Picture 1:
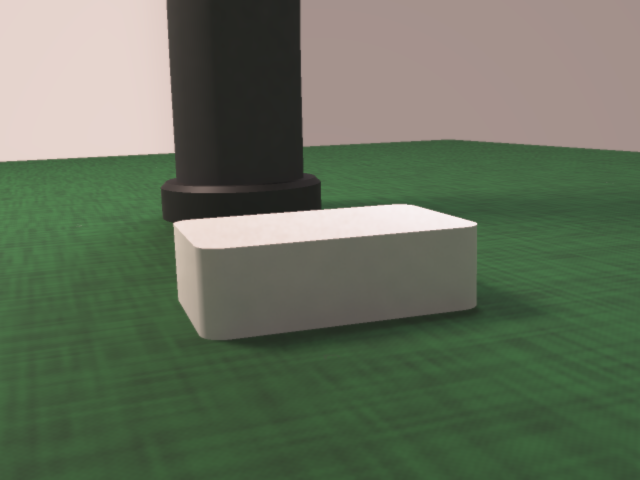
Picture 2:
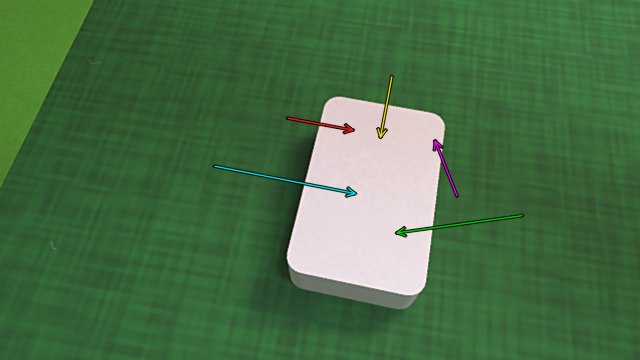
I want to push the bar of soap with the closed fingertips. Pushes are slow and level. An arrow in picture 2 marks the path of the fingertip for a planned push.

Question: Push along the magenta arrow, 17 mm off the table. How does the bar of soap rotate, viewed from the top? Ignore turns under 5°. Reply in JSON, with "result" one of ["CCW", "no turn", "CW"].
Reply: {"result": "CCW"}
